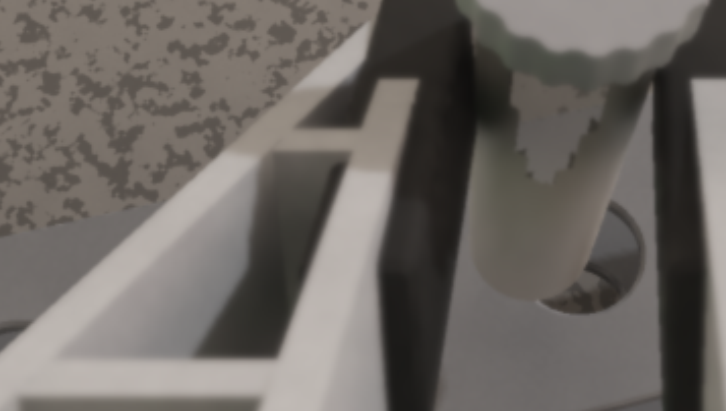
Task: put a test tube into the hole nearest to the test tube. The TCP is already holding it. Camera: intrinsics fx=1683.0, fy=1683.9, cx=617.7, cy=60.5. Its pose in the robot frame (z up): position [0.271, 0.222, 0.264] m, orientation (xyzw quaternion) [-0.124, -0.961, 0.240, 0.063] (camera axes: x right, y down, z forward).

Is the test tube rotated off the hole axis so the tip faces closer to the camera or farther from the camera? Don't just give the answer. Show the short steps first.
If it were straight, the test tube would be seen about 22° from end-on
It's seen about 12° from end-on
Its tail end leans 22 - 12 = 10° closer to the camera, so its tip points farther from the camera
Final answer: Farther
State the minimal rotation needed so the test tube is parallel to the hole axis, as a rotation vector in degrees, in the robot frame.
[10, -1, 0]
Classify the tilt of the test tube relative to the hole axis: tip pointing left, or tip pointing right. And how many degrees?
2° left
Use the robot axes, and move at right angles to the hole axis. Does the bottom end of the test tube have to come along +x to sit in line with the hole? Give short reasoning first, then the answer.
Move right ≈ 5.5 mm, along [-0.95, 0.32, 0.00]
Move farther from the camera ≈ 4.0 mm, along [-0.32, -0.95, 0.00]
x: 5.5 × -0.95 + 4.0 × -0.32 = -6.5 mm
Final answer: No
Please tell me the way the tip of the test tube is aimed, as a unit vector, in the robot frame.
[-0.02, -0.18, -0.98]
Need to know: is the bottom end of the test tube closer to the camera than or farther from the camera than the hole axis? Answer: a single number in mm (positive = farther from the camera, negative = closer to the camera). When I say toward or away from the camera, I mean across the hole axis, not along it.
-4.0
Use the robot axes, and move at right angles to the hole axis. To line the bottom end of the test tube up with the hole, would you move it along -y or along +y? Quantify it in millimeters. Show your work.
Move right ≈ 5.5 mm, along [-0.95, 0.32, 0.00]
Move farther from the camera ≈ 4.0 mm, along [-0.32, -0.95, 0.00]
y: 5.5 × 0.32 + 4.0 × -0.95 = -2.0 mm
Final answer: 2.0 mm -y
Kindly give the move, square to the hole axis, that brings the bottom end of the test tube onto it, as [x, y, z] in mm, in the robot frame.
[-6.4, -2.0, 0.0]
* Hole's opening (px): (578,253)
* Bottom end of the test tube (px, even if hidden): (530,242)
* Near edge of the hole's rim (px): (574,312)
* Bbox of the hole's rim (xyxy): [516, 195, 641, 312]
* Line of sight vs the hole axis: 22°
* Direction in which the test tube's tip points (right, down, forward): [-0.09, 0.32, 0.94]
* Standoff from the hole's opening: 11.9 mm
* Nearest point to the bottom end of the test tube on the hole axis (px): (583,211)
